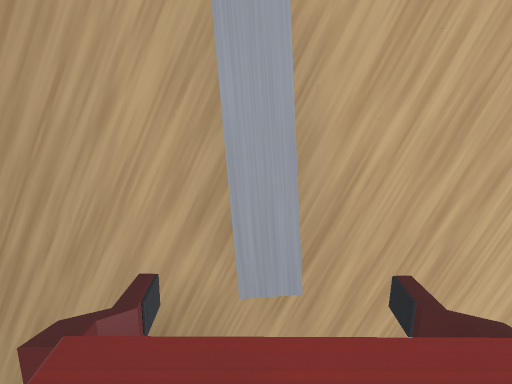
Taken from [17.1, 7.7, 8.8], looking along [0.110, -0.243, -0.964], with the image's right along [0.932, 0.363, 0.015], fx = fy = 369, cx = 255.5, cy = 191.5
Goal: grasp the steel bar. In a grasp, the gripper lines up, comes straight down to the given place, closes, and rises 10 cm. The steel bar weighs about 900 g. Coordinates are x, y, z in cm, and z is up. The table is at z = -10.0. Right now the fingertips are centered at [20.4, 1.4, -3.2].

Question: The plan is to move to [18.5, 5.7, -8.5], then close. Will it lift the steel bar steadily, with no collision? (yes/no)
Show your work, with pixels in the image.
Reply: Open fingertips: [173, 140] and [352, 143]
Their height above the table: 1.5 cm
Way in: clear.
The fingers overlap it by 1.3 cm from their tips.
Width at the pads: 3.1 cm
Once gripped, the pads press on it about 5° from head-on.
Weight: about 900 g
Center of mass: [260, 157], 0.7 cm horizontally from the middle of where it's gripped
The pads can hold that.
Answer: yes
